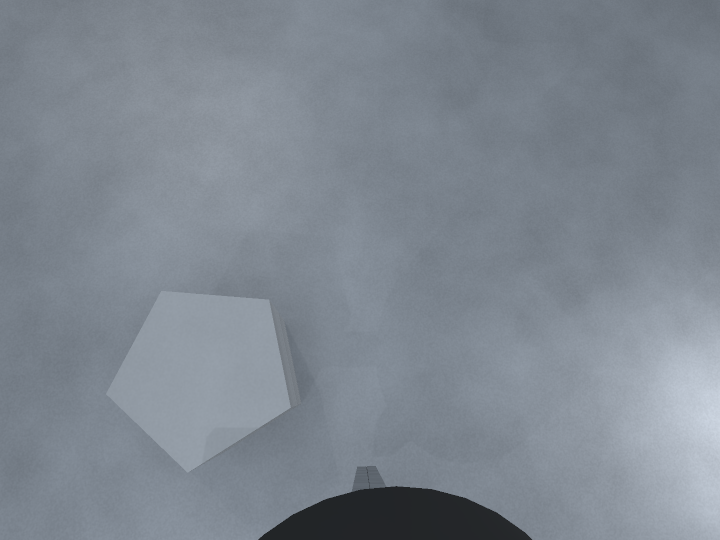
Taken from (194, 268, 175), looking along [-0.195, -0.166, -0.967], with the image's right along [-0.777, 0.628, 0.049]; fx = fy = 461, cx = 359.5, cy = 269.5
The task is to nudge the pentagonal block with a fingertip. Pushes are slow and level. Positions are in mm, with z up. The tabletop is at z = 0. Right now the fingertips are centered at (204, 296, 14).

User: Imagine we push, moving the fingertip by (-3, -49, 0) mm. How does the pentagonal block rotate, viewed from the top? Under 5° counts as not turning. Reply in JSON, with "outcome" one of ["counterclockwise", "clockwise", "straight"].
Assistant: {"outcome": "counterclockwise"}
